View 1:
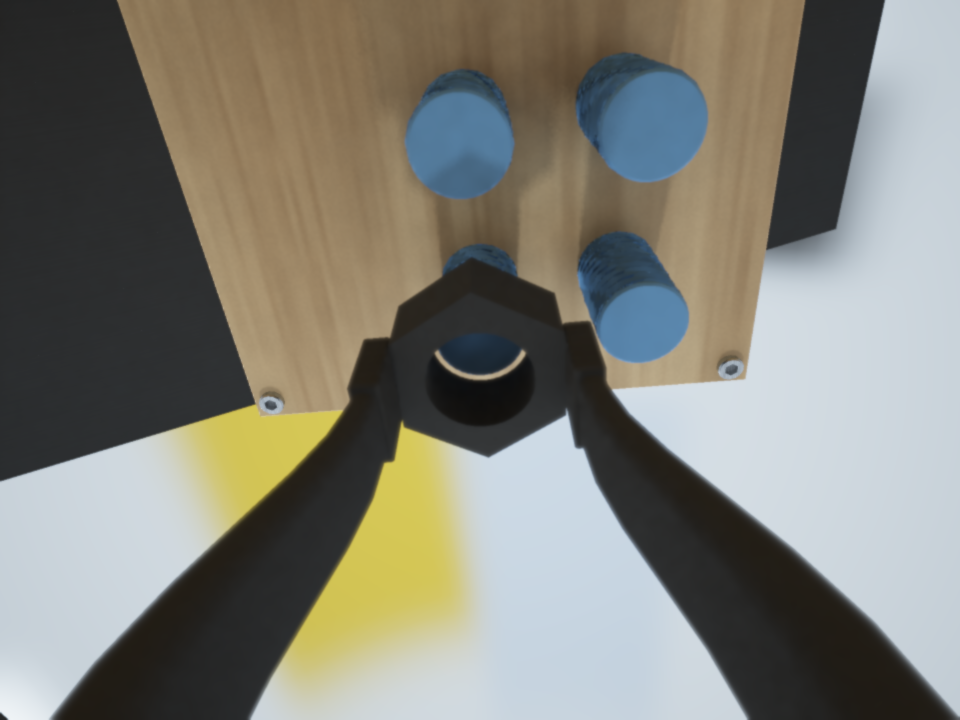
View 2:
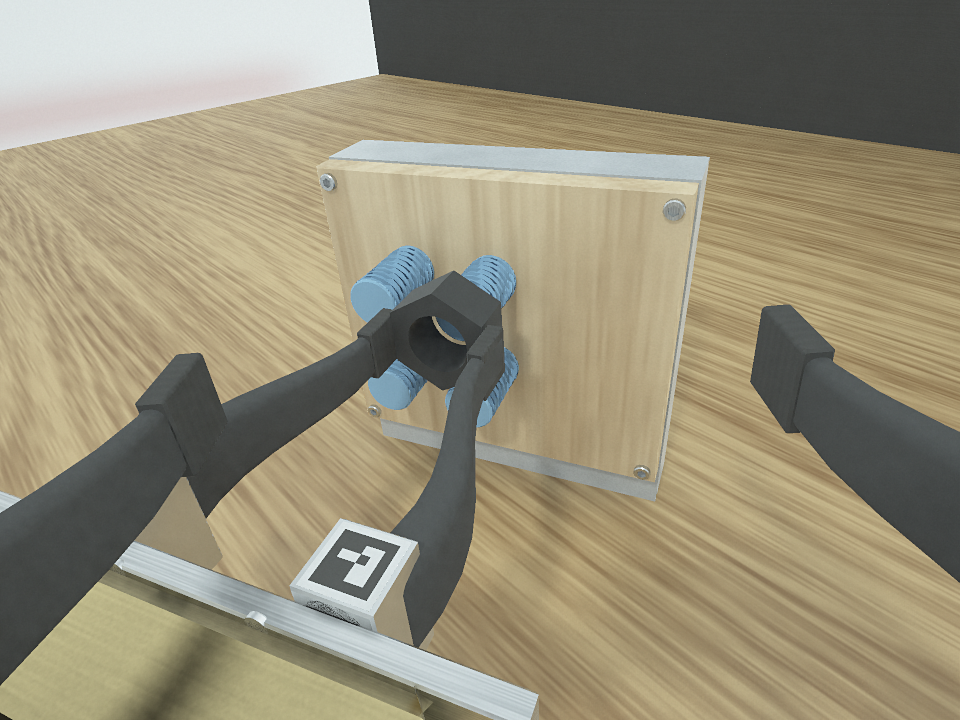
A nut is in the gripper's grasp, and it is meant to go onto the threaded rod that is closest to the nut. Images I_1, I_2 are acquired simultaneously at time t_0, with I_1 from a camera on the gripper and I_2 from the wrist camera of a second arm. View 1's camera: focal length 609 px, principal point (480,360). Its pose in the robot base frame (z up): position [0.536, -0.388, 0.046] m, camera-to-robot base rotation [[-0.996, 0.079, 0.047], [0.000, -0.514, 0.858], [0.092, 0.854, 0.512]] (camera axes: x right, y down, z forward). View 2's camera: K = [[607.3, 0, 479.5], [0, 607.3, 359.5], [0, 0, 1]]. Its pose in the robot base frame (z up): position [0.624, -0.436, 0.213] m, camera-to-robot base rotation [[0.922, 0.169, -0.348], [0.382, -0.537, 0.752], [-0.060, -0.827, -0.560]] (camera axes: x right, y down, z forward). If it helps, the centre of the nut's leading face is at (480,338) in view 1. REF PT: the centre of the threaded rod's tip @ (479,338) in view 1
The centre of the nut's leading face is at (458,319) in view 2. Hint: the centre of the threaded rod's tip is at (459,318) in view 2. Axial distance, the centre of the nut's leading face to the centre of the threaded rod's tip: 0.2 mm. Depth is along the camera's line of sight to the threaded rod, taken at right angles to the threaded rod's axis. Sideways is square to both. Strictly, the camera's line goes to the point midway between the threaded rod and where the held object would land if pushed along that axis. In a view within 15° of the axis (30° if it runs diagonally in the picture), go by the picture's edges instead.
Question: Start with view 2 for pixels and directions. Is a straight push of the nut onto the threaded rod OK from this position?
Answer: Yes. It's lined up and straight, so push it straight on.
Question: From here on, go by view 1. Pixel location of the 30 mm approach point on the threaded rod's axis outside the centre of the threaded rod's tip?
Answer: (479,424)
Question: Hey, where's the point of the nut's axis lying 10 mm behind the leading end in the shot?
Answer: (480,362)
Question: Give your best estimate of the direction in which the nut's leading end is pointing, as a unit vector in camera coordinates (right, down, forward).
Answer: [0.00, -0.51, 0.86]
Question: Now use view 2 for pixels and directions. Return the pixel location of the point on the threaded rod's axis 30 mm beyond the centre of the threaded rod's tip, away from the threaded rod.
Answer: (419,366)
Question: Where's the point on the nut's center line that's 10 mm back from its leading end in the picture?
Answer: (446,333)
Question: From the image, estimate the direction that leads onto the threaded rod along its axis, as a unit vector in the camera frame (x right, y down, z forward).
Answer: [0.38, -0.54, 0.75]
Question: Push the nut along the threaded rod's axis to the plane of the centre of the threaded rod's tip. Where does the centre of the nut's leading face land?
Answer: (458,318)
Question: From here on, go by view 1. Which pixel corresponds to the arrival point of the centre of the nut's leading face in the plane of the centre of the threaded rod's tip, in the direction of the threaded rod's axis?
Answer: (480,337)
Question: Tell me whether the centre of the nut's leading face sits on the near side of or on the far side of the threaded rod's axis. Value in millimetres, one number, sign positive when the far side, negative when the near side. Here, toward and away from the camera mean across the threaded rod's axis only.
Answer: -0.2
